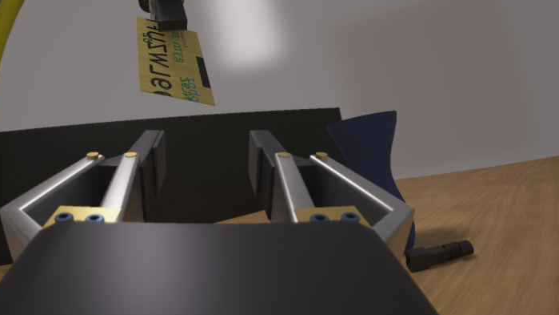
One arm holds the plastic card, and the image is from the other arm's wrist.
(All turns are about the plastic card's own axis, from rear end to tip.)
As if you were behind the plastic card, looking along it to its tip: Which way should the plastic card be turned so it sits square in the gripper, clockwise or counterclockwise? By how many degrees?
22 degrees clockwise
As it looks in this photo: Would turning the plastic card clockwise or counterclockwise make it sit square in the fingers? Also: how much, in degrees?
22 degrees counterclockwise
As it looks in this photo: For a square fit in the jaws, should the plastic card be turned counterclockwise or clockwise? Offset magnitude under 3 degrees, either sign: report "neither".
Counterclockwise
